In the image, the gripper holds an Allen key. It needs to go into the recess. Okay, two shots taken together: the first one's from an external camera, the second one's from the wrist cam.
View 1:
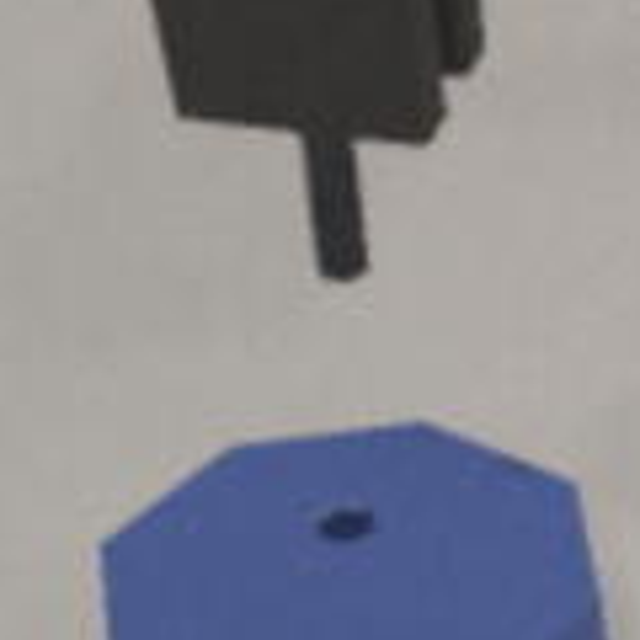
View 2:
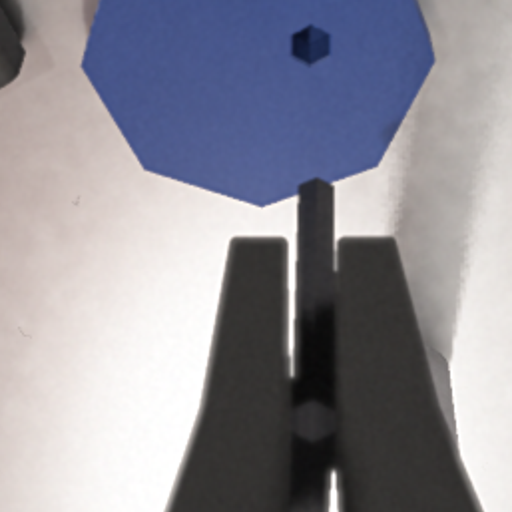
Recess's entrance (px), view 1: (346, 522)
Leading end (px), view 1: (342, 269)
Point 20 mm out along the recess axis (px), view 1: (311, 327)
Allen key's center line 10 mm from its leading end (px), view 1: (330, 165)
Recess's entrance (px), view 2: (310, 46)
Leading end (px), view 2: (316, 192)
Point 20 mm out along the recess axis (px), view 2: (314, 134)
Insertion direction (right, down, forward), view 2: [0.00, -0.69, 0.72]
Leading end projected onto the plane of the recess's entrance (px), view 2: (310, 72)
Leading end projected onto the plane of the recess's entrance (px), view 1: (386, 526)
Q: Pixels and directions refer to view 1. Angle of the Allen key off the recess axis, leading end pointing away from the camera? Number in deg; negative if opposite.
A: 3
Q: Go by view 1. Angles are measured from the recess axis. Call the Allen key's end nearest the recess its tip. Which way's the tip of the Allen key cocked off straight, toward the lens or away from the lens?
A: Away
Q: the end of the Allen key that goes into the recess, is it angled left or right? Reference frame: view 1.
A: left
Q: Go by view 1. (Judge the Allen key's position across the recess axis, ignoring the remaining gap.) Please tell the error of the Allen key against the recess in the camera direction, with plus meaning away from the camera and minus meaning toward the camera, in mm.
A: -1.4 mm
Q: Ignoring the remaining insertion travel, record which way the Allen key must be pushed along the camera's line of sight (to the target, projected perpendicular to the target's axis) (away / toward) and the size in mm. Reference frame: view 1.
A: Away, 1.4 mm
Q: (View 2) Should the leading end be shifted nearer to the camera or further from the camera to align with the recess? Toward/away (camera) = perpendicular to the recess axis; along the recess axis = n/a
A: Nearer
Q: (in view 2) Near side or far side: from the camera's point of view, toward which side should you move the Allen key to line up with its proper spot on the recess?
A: Near side
